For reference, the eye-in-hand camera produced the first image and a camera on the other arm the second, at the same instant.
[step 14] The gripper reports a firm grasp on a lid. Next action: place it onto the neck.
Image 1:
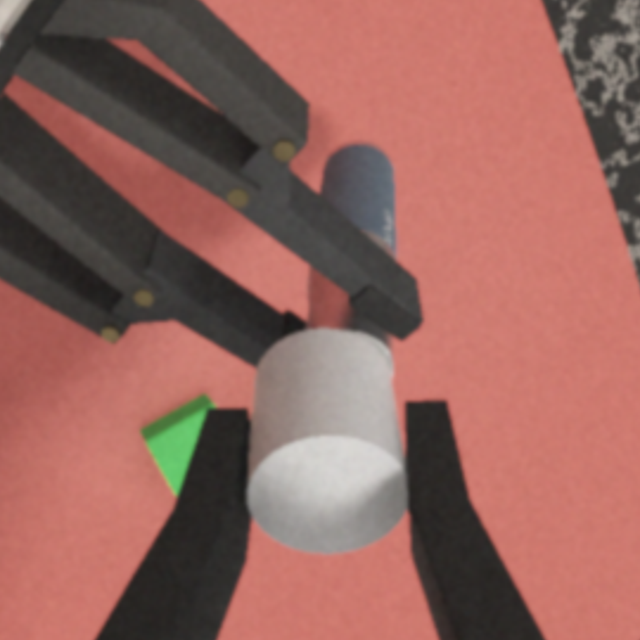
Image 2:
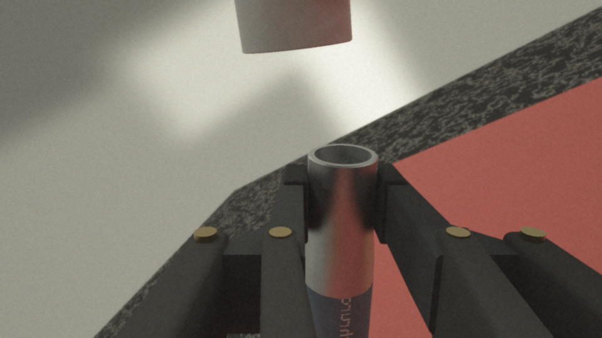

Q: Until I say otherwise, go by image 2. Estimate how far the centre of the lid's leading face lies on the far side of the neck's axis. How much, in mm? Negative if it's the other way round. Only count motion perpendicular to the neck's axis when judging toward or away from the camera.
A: -19.6
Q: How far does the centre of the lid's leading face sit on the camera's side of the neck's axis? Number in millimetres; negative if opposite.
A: 19.6
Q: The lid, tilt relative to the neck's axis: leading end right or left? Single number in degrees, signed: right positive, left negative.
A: 6.4
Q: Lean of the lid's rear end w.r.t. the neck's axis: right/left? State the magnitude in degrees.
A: Left, 6.4°
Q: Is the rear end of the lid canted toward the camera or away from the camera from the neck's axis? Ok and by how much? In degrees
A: Away, 0.2°
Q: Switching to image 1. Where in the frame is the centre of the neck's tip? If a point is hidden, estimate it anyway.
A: x=347, y=369
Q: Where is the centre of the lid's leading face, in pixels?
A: x=322, y=386
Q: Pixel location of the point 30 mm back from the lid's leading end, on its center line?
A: x=328, y=493
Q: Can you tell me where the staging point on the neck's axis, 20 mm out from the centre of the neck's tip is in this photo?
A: x=345, y=425
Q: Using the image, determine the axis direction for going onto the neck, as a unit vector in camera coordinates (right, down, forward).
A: [-0.07, -0.59, 0.80]
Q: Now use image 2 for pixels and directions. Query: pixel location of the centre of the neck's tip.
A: x=342, y=154
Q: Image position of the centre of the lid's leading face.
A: x=297, y=46
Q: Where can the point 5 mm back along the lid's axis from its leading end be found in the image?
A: x=294, y=24
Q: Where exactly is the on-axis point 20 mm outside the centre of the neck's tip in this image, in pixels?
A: x=345, y=92
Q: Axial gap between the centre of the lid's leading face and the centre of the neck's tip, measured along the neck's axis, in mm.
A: 34.4 mm
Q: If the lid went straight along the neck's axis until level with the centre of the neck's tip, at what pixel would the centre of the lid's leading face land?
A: x=297, y=176
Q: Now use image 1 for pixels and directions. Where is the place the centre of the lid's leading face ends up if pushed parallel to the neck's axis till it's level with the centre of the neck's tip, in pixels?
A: x=331, y=288
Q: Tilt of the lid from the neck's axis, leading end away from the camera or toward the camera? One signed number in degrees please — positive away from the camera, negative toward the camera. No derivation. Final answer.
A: 4.5
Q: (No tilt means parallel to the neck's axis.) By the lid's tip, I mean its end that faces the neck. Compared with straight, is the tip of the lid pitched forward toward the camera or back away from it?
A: The tip is pitched back away from the camera.
